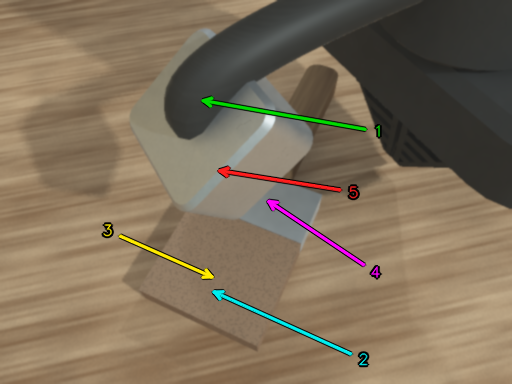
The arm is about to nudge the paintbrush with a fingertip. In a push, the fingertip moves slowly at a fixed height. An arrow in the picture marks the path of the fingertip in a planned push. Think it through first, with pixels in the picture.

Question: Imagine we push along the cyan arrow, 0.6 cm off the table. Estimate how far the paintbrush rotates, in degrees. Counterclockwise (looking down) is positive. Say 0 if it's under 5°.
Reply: Center of mass: [260, 198]
Path: [350, 353] to [214, 292]
Looking along the push, its line passes 4.8 cm left of the center of mass.
Pushing on the left turns it clockwise.
Answer: -21
